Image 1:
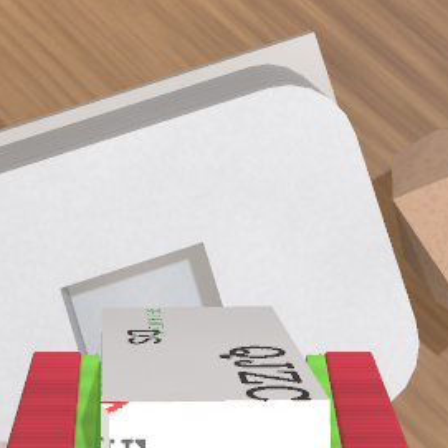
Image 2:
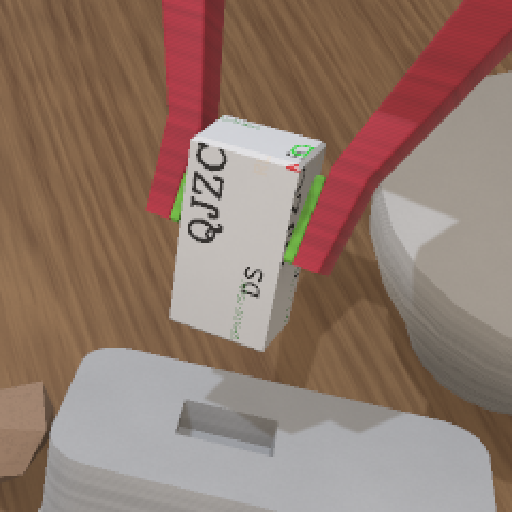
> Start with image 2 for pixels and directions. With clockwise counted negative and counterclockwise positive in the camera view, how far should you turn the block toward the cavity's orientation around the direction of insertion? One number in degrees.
+17°

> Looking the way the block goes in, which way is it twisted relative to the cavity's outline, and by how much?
Clockwise, 17°

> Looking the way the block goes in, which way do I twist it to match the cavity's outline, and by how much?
Counterclockwise, 17°

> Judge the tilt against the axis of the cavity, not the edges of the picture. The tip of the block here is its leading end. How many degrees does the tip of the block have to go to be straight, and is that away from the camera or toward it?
3°, toward the camera

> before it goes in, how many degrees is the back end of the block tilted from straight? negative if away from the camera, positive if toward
+3°

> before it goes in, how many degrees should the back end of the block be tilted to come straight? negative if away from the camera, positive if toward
-3°

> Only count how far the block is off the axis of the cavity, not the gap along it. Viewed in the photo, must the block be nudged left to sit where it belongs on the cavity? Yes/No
No

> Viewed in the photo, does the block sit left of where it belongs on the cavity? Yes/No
Yes

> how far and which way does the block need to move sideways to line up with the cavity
5.2 mm right

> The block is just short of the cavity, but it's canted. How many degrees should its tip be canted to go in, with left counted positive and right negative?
+4°
